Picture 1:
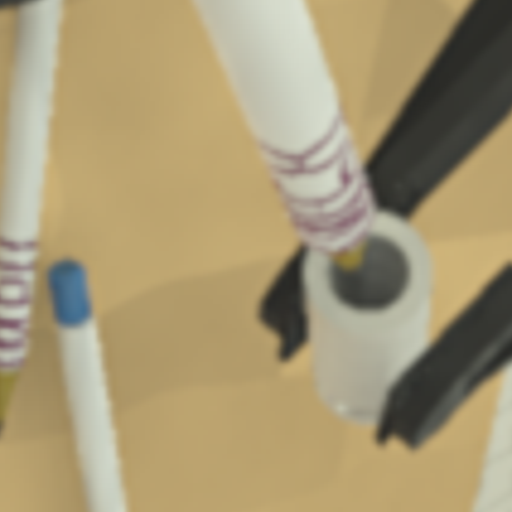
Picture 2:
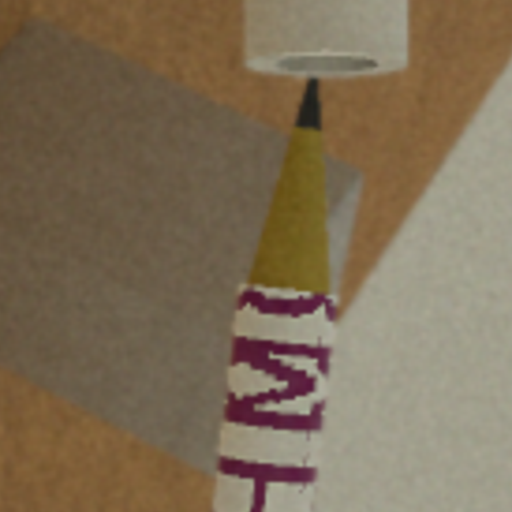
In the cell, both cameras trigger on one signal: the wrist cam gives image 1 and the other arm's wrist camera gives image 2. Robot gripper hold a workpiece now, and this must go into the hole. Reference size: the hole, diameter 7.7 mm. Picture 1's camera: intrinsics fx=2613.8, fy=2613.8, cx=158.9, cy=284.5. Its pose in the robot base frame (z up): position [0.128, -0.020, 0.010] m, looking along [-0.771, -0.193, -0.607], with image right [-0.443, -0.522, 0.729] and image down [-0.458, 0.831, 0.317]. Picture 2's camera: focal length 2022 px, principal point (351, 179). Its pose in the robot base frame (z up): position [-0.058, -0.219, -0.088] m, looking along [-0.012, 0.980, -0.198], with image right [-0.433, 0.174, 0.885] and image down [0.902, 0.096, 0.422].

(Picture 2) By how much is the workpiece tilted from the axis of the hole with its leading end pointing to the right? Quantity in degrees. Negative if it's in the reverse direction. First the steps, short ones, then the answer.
Leading end at (313, 76)
20 mm back along its center line: (281, 352)
If it were straight, that would be at (314, 354)
The difference has a component of 33.0 px to the left
At about 13.97 px/mm, that's 33.0 / 13.97 = 2.4 mm
Its rear end leans asin(2.4 / 20) = 7° that way, so its leading end points to the right
Answer: +7
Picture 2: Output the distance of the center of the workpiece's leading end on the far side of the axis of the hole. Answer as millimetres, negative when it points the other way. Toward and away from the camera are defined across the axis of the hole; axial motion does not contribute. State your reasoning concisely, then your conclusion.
Picture 2: leading end at (313, 76), hole at (326, 64)
Picture 1: leading end at (355, 270), hole at (368, 272)
Let g be the gap along the axis, d the offset away from picture 2's camera, and s the offset to the right in picture 2
s ≈ -0.9 mm
In picture 2 it looks 0.9 mm out along the axis: 0.99 g + 0.15 d = 0.9
In picture 1 it looks 0.1 mm out along the axis: 0.28 g - 0.72 d - 0.63 s = 0.1
Solving: g = 0.8 mm, d = 0.9 mm
Answer: +0.9
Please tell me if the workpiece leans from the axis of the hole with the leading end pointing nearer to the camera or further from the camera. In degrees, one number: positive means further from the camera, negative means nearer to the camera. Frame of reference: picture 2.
-3
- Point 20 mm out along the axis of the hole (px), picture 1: (368, 207)
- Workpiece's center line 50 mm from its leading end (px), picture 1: (272, 58)
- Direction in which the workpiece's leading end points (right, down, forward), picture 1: [0.19, 0.31, 0.93]
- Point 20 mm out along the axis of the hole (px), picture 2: (326, 343)
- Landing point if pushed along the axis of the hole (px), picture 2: (313, 66)
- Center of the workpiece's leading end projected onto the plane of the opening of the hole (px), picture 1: (355, 273)
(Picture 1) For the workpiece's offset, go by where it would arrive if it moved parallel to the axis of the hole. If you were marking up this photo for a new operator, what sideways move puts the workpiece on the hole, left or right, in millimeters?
Right, 1.2 mm
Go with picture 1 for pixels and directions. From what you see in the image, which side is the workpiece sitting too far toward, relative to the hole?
The left
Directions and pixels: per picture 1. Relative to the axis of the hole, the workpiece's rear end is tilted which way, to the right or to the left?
Left
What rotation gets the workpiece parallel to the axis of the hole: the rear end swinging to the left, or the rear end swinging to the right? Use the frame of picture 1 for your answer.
Right
